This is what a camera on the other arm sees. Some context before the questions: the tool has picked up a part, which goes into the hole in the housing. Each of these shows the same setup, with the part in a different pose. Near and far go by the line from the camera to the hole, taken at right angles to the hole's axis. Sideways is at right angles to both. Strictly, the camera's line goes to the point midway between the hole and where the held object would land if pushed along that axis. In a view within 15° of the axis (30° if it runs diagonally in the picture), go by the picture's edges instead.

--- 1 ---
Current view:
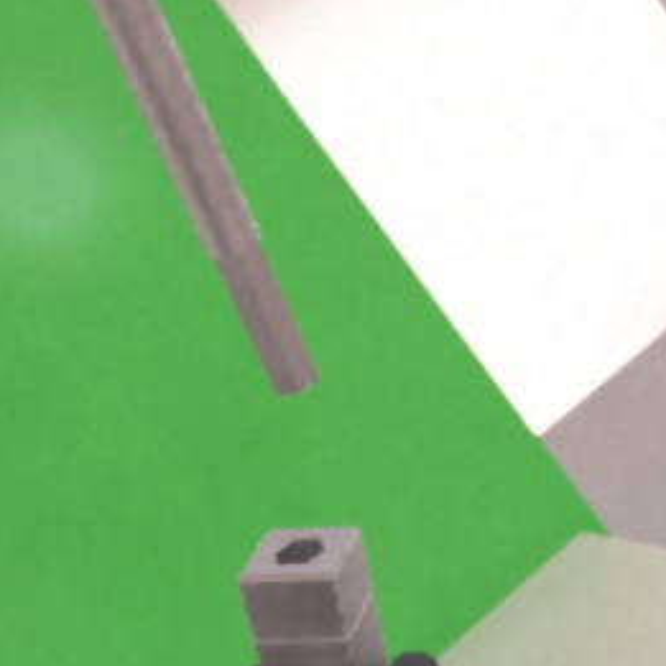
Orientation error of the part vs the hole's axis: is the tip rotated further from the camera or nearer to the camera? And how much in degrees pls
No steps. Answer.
0 degrees

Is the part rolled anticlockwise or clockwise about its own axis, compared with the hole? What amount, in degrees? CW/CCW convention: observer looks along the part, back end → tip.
clockwise, 1 degree
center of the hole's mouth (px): (299, 550)
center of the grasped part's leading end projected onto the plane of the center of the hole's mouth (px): (335, 555)

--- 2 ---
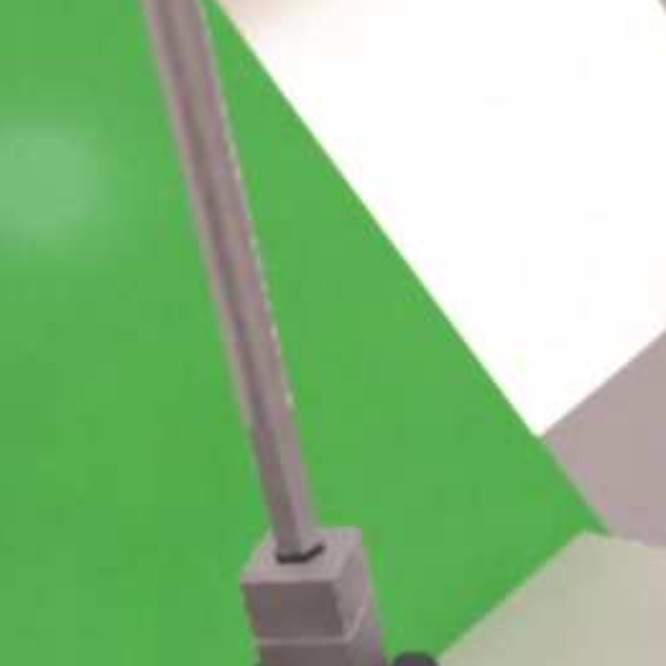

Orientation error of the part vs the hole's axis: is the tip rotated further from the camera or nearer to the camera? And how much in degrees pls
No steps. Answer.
0 degrees

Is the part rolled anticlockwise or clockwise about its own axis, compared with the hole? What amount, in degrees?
0 degrees
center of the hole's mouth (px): (299, 550)
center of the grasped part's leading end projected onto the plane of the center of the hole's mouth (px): (299, 550)

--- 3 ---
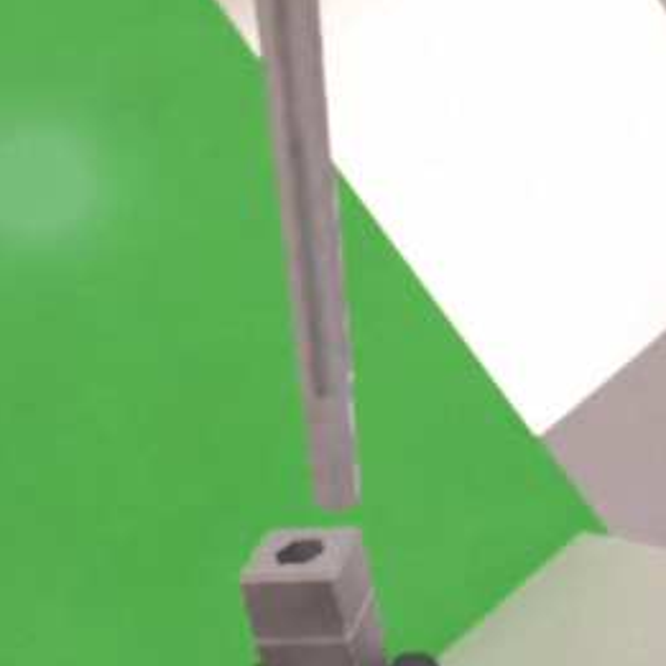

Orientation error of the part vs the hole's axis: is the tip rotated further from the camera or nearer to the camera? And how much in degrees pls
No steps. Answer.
further, 15 degrees

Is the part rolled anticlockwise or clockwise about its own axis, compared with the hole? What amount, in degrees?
clockwise, 18 degrees
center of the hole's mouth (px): (299, 550)
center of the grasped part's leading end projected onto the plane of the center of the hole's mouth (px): (347, 549)

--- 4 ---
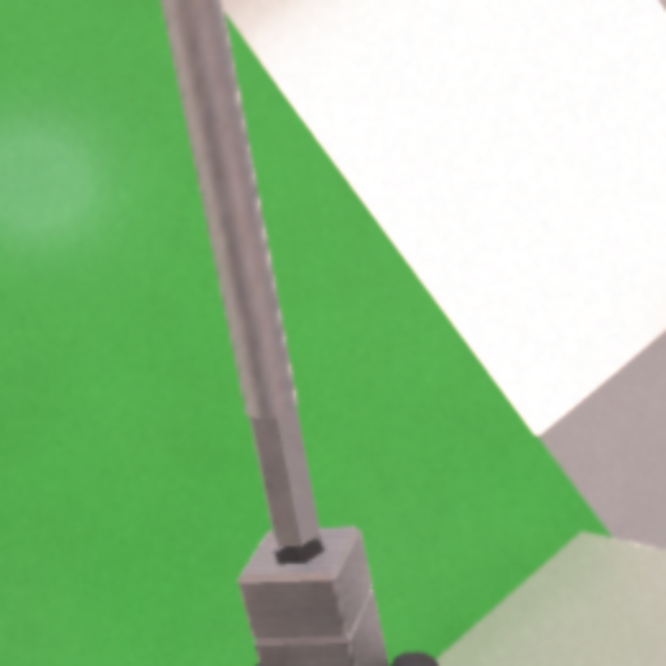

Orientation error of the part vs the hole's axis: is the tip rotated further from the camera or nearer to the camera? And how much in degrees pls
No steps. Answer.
further, 1 degree

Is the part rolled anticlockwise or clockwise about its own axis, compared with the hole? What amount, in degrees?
anticlockwise, 1 degree
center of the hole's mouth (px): (299, 550)
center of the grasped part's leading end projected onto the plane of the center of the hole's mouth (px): (299, 550)

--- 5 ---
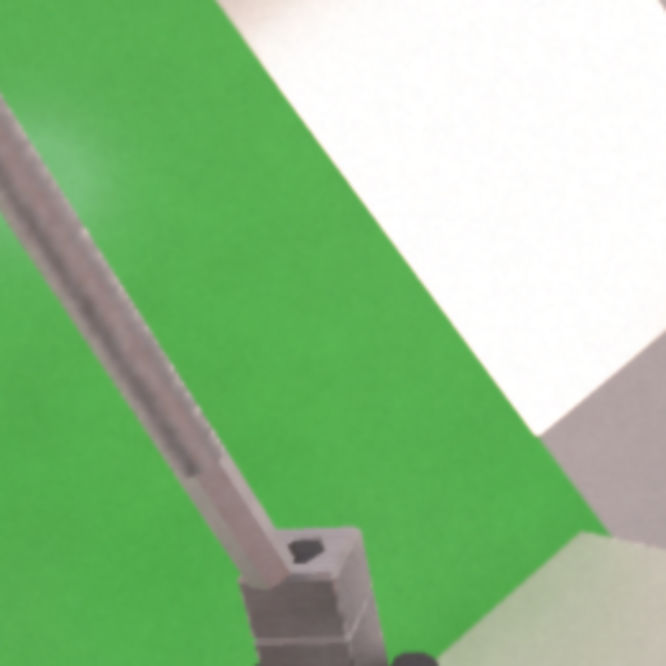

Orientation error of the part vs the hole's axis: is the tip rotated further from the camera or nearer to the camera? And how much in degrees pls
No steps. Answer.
further, 3 degrees

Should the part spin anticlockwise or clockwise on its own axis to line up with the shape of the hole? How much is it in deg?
anticlockwise, 20 degrees
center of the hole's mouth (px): (299, 550)
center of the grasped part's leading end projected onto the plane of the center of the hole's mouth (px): (275, 581)

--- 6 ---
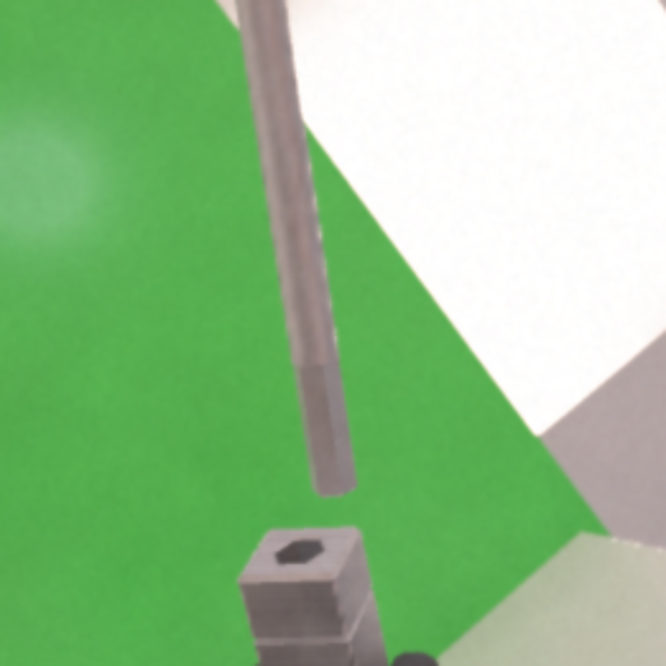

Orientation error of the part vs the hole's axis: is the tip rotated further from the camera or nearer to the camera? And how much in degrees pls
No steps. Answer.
nearer, 9 degrees

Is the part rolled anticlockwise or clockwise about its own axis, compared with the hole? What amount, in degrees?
anticlockwise, 6 degrees
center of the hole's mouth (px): (299, 550)
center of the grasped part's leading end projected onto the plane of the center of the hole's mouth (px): (336, 495)

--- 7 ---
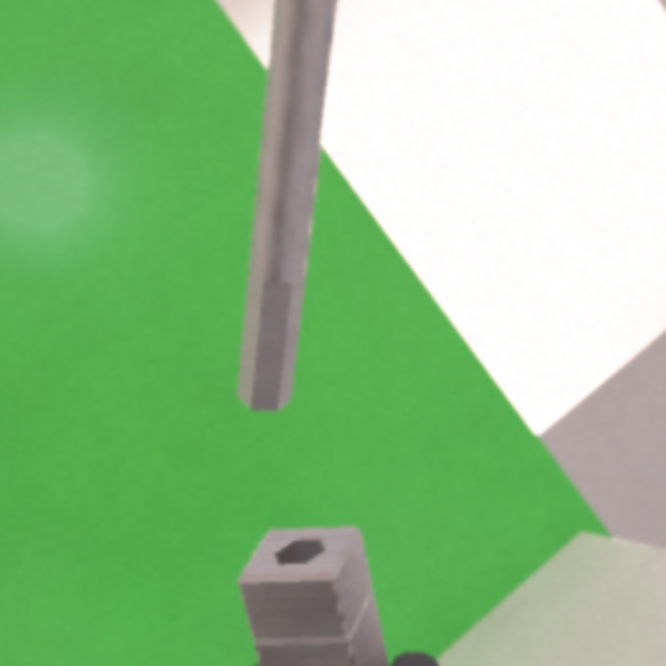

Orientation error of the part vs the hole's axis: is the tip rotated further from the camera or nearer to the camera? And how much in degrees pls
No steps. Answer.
further, 15 degrees

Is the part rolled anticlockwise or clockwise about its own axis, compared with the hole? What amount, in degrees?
anticlockwise, 19 degrees
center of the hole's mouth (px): (299, 550)
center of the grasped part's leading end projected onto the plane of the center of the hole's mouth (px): (301, 559)

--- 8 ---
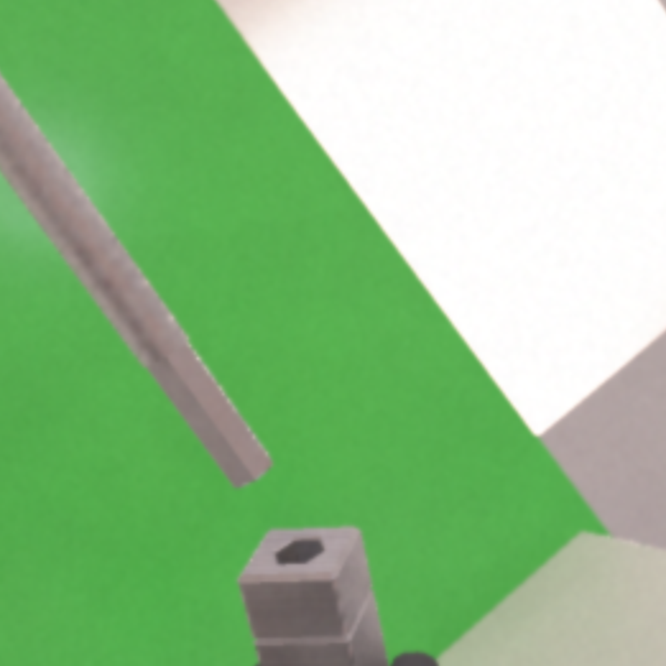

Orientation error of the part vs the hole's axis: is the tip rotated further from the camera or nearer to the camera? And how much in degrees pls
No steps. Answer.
nearer, 11 degrees

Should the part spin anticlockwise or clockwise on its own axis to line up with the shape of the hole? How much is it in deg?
anticlockwise, 1 degree
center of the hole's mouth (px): (299, 550)
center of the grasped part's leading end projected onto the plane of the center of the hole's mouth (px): (273, 551)
